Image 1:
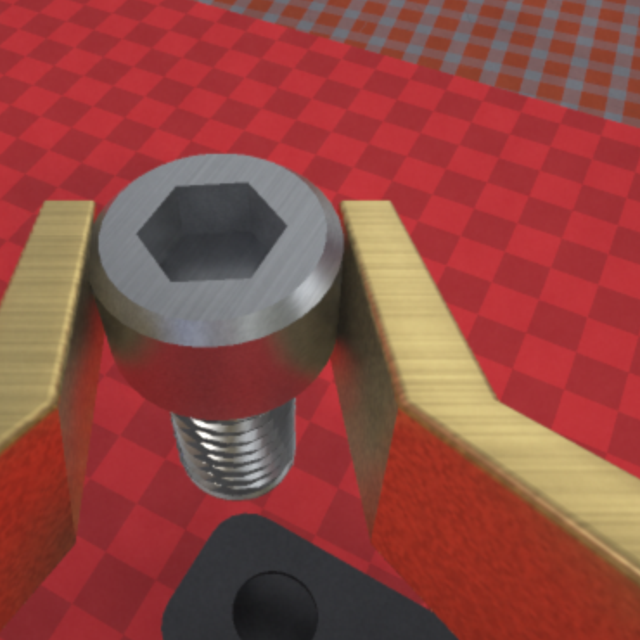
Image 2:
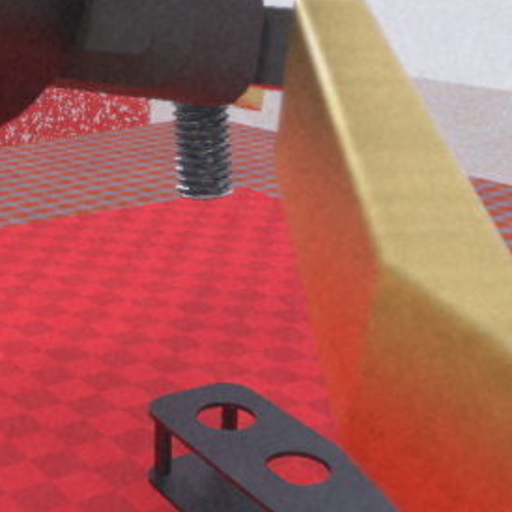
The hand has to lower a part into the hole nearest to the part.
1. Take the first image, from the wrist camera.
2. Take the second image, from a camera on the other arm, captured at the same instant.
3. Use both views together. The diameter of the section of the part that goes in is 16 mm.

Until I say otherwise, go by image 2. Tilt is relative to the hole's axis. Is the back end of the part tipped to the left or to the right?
left
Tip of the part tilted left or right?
Right
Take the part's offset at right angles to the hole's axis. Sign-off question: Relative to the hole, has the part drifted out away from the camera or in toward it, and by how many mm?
Out away from the camera, 5.3 mm
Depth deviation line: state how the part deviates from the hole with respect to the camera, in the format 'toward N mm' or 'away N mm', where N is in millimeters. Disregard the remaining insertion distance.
away 5.3 mm
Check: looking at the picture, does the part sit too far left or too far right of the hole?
Too far left
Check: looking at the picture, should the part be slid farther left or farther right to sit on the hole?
Farther right
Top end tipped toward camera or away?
away
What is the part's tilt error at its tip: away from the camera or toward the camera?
The tip is off by 2° toward the camera.
